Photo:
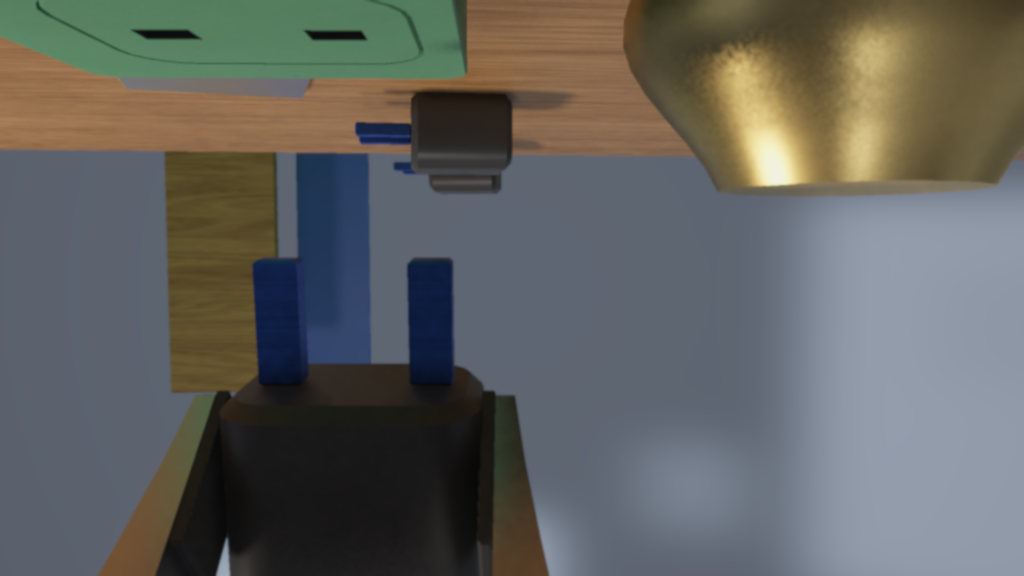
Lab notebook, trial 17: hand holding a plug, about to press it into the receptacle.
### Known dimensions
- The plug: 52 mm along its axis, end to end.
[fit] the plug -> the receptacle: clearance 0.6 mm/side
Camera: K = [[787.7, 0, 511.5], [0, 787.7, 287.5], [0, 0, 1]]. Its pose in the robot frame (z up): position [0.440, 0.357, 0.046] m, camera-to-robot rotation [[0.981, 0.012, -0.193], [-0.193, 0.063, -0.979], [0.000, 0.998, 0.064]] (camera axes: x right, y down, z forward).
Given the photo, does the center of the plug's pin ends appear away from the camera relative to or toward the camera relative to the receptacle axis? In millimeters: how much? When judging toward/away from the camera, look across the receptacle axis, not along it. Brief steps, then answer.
Tip at (354, 258), receptacle at (251, 35)
Gap along the axis ≈ 29.5 mm
Pushed straight in, it lands at (351, 51)
Its miss has a component of 10.3 px away from the camera
Scale that way ≈ 1.75 px/mm
Offset = 10.3 / 1.75 = 5.9 mm
Answer: Away, 5.9 mm
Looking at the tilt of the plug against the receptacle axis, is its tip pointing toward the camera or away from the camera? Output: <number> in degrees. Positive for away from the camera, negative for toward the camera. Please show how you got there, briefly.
If it were straight, the plug would be seen about 92° from end-on
It's seen about 97° from end-on
Its tail end leans 97 - 92 = 5° away from the camera, so its tip points toward the camera
Answer: -5
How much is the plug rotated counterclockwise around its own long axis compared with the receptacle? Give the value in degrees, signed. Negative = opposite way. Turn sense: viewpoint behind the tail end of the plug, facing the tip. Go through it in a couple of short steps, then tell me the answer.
Across its tip, its midline runs from (256, 258) to (452, 258)
Matched to the receptacle, that would run from (255, 259) to (452, 258)
So it's rolled about 1° counterclockwise
Answer: 1
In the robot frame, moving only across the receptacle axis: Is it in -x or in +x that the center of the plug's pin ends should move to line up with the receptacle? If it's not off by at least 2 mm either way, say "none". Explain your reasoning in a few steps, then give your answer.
Move right ≈ -13.1 mm, along [0.90, -0.43, 0.00]
Move away from the camera ≈ -5.9 mm, along [-0.43, -0.90, 0.00]
x: -13.1 × 0.9 + -5.9 × -0.43 = -9.3 mm
Answer: -x
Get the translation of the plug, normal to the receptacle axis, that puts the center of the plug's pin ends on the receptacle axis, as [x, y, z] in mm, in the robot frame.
[-9.3, 11.0, 0.0]
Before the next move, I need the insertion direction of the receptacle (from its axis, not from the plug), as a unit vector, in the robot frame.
[0.00, 0.00, -1.00]
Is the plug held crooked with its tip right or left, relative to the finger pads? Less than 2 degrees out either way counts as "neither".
neither
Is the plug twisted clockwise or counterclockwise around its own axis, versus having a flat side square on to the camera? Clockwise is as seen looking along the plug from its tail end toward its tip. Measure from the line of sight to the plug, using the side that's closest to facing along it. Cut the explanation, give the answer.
Counterclockwise
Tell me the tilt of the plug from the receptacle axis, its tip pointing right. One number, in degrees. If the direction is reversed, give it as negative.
-1
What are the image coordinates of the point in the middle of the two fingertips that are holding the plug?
(362, 417)
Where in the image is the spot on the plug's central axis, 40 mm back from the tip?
(362, 518)
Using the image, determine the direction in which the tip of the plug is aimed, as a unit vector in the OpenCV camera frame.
[0.00, -0.99, -0.17]
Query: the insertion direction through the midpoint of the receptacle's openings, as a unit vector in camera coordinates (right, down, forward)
[0.00, -1.00, -0.06]
